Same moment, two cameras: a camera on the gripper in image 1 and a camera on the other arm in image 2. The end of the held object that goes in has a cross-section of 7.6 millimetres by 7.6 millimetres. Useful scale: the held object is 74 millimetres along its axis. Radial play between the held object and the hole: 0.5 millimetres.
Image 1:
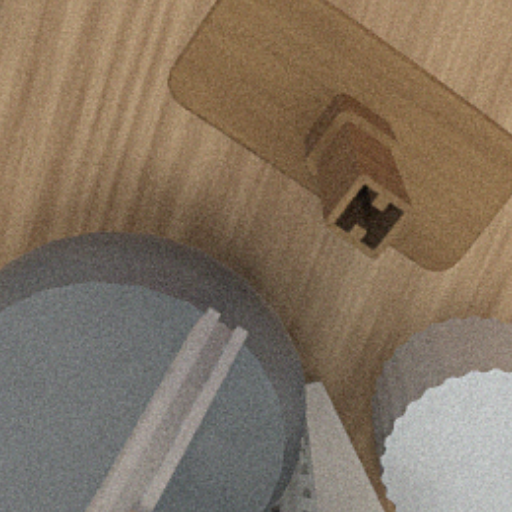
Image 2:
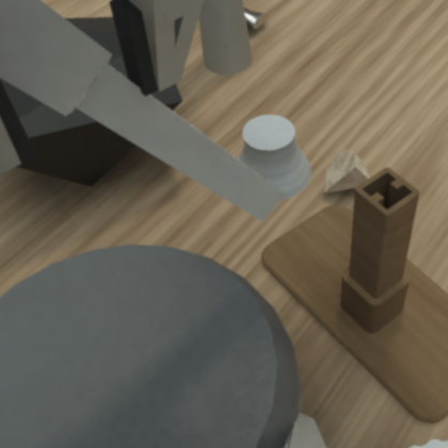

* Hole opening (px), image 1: (369, 217)
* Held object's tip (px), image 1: (220, 329)
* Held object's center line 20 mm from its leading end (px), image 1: (169, 420)
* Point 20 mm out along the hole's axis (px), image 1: (380, 262)
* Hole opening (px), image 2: (387, 190)
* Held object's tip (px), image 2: (262, 199)
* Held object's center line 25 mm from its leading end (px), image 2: (190, 150)
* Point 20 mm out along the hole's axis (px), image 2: (395, 127)
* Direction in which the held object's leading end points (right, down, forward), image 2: [0.41, 0.29, 0.87]
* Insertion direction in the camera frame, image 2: [-0.03, 0.60, 0.80]
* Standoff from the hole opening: 8.5 mm
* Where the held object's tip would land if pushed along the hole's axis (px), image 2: (265, 223)
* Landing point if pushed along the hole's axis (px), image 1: (222, 308)
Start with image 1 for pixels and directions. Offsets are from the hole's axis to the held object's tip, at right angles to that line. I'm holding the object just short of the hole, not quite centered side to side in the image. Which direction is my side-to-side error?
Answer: Leftward.
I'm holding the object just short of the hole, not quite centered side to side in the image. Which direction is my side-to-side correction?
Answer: Rightward.
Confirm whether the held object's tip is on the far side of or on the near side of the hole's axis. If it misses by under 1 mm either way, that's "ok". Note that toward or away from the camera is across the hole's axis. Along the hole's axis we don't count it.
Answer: Far side
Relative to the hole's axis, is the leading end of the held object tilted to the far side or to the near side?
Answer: Near side
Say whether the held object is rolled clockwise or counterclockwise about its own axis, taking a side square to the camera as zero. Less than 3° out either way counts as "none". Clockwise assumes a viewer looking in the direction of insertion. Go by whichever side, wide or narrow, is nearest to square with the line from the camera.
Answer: Clockwise
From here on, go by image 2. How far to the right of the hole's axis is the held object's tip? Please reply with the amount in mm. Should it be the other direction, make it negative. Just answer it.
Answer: -28.4
